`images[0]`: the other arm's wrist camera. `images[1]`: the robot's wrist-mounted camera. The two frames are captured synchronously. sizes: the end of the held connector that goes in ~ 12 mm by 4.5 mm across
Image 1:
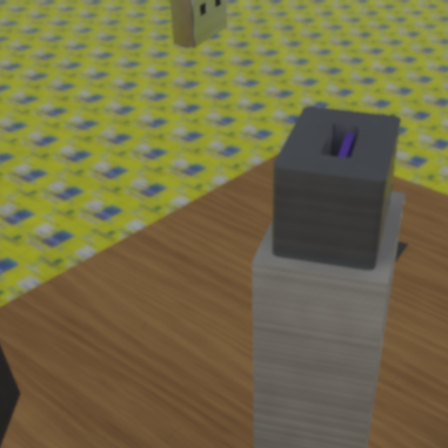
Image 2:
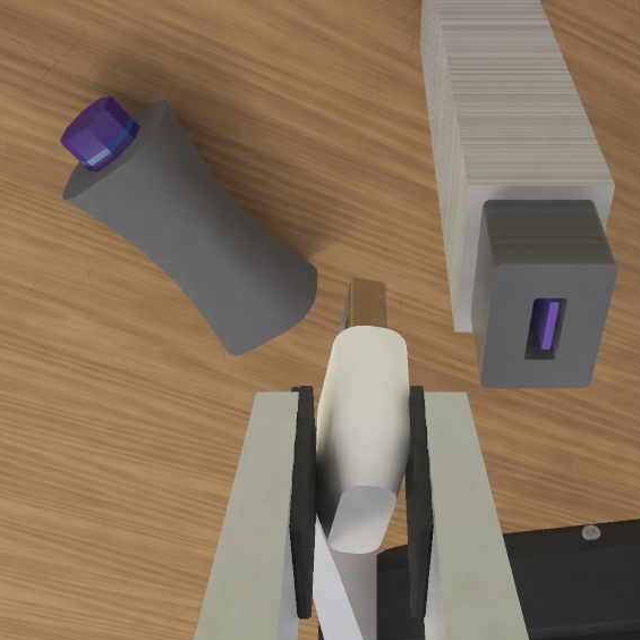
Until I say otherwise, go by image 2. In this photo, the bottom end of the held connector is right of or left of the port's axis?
Left
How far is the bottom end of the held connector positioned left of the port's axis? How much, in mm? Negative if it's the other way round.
25.7
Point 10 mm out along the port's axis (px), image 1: [345, 81]
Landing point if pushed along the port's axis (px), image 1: [204, 93]
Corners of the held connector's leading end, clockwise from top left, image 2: [351, 276], [385, 281], [367, 346], [335, 341]
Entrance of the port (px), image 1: [341, 140]
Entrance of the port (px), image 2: [545, 330]
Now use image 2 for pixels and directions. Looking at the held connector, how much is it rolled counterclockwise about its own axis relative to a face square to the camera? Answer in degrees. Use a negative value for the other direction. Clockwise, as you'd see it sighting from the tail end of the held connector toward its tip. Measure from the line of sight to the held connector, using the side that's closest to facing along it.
-11
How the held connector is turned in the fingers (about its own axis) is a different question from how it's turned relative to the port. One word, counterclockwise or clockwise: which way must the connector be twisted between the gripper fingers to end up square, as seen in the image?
counterclockwise
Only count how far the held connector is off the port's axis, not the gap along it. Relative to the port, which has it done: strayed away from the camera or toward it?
toward
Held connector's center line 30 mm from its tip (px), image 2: [361, 498]
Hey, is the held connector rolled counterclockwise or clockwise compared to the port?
Clockwise
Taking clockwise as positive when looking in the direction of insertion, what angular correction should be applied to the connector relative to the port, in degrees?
-11°
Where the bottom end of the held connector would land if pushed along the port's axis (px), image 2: [360, 263]
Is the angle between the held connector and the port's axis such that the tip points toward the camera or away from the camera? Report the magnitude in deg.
Toward, 2°
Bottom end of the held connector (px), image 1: [201, 35]
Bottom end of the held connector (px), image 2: [360, 312]
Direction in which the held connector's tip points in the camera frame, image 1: [-0.02, 0.77, 0.63]
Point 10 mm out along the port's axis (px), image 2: [556, 375]
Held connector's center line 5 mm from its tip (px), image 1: [199, 7]
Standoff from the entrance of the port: 10.8 mm
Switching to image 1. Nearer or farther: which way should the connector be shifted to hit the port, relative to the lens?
Nearer
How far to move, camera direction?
19.1 mm toward the camera.
